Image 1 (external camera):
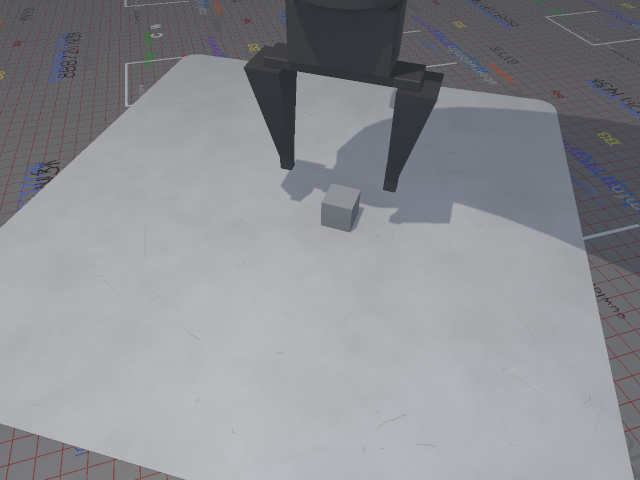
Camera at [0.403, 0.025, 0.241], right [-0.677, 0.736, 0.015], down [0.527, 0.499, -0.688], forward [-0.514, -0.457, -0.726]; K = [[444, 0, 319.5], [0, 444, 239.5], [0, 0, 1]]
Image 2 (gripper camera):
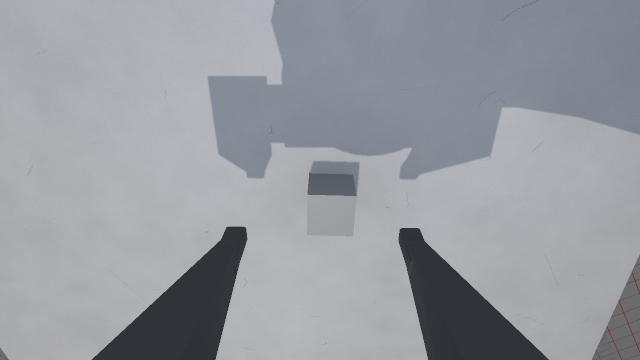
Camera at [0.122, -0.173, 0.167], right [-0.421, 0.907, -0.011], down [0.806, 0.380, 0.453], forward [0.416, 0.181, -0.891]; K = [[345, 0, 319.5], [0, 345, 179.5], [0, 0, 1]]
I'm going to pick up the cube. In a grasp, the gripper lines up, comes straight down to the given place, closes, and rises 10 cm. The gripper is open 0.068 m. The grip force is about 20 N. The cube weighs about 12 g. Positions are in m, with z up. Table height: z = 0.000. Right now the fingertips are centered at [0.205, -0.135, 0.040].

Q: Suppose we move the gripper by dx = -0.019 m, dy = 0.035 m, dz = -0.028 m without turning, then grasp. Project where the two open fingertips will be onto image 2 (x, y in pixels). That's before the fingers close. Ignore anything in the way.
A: [334, 197] and [466, 198]

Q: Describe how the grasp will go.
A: A finger hits the cube on the way in.

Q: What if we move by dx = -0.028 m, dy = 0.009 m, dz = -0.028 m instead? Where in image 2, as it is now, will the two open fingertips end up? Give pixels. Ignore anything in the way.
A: [294, 164] and [432, 165]

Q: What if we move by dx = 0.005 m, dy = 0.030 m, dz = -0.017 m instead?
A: [305, 241] and [437, 242]

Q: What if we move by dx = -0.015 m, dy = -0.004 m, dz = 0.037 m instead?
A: [227, 260] and [431, 262]
